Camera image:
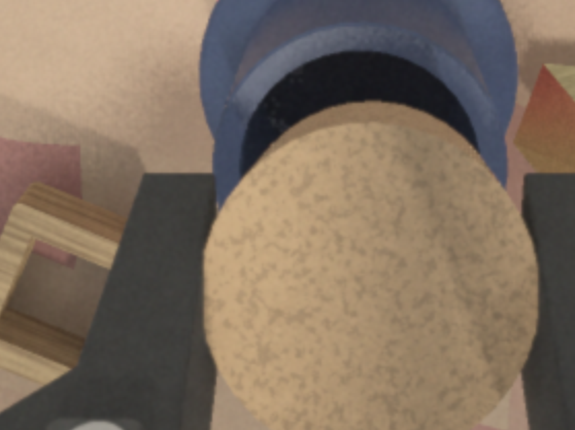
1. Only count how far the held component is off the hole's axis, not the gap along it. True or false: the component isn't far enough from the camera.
False

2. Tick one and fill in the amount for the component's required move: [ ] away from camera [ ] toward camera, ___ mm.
Toward camera, 3 mm

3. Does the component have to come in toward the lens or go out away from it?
in

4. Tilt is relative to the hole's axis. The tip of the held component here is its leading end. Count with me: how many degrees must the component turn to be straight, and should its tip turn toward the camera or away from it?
7 degrees, toward the camera.

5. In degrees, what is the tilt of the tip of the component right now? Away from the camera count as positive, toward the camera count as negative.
+7°

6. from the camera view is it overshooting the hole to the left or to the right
to the right

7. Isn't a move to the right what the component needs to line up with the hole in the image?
No

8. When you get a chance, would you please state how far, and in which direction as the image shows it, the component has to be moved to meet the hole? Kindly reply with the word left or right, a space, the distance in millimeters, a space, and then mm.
left 1 mm
